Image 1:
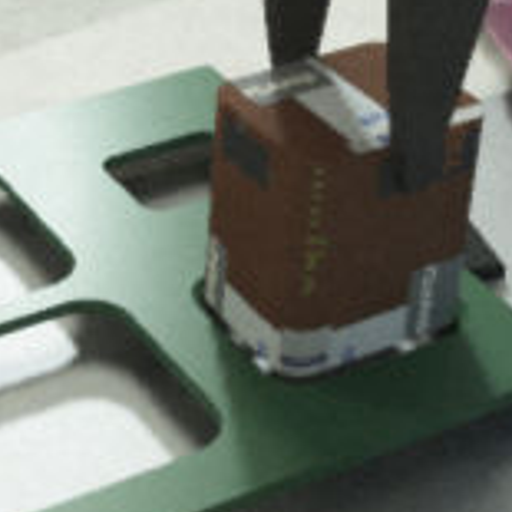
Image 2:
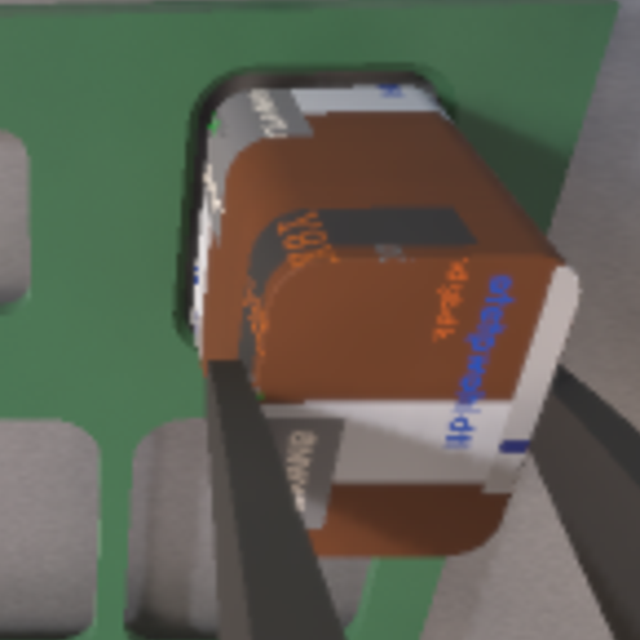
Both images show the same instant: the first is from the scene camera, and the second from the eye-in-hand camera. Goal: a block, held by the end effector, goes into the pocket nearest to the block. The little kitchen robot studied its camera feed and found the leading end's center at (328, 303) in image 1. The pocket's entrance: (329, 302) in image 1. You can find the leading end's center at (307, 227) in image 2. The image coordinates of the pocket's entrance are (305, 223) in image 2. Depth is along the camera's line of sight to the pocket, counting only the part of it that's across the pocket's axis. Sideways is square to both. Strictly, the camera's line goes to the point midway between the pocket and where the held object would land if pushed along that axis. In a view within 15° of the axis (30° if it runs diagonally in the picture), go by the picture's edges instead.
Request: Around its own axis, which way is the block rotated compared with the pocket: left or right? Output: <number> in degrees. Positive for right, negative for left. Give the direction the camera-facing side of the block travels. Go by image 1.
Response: 0
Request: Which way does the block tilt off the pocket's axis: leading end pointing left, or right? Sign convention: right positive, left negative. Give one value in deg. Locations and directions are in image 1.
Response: 0
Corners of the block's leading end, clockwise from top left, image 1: (192, 289), (364, 232), (467, 318), (287, 384)
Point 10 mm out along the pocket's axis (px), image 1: (333, 267)
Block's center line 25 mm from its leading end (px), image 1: (337, 214)
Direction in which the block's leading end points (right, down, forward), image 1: [0.01, 0.89, 0.45]
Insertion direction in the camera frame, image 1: [0.01, 0.89, 0.45]
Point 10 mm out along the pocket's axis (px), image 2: (317, 251)
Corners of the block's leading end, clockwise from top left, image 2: (212, 89), (448, 85), (388, 344), (189, 346)
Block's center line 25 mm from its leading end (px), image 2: (340, 302)
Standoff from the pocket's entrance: 0.2 mm
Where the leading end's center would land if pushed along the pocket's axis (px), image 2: (307, 226)
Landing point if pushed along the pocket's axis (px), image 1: (328, 304)
